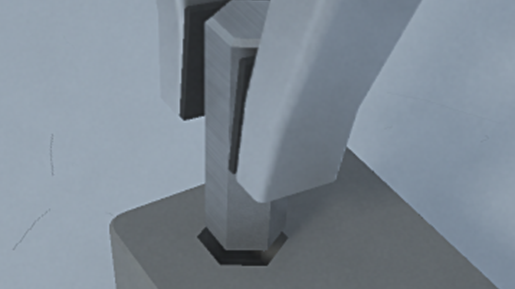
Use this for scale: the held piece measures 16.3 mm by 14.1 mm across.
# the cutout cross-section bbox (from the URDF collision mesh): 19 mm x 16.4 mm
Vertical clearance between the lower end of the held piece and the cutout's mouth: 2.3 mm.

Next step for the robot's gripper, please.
It's lined up and straight, so guide it straight in.
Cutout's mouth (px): [242, 237]
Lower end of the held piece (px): [245, 229]
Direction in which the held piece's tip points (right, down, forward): [-0.07, 0.65, 0.76]
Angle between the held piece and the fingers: 4°
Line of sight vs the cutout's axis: 47°
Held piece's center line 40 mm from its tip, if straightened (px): [253, 54]
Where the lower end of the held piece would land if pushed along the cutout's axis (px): [244, 237]
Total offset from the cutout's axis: 0 mm
